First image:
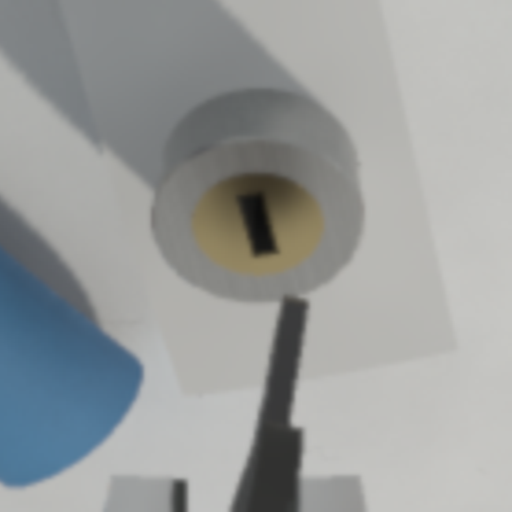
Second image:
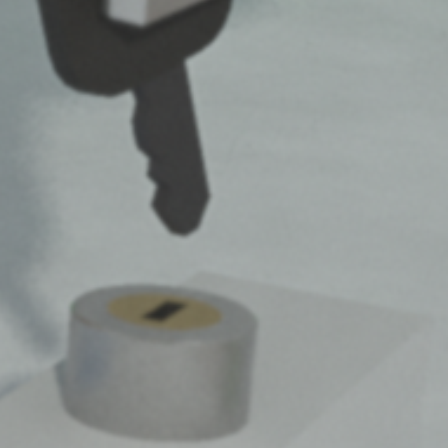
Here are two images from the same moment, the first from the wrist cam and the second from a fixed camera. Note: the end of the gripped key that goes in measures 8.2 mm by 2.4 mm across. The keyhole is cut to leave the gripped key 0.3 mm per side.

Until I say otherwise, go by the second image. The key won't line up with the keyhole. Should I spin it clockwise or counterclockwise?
Spin it 22° counterclockwise.
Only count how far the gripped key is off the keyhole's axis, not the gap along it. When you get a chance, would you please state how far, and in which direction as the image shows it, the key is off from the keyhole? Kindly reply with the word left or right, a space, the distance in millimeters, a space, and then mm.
right 1.5 mm
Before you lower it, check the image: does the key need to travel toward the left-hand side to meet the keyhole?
Yes
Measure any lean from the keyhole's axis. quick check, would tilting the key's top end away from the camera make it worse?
no
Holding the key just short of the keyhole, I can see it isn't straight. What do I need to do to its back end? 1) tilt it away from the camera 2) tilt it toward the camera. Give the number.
1
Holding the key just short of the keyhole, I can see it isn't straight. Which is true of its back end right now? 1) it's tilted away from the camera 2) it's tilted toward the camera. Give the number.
2
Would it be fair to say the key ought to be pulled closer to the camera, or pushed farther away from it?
pushed
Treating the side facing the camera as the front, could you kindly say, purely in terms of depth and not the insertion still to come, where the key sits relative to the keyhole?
In front of it
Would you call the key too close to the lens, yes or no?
Yes
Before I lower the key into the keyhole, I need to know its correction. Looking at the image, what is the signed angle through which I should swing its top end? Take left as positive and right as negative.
-15°
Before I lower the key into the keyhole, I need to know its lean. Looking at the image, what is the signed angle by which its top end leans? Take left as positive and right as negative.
15°
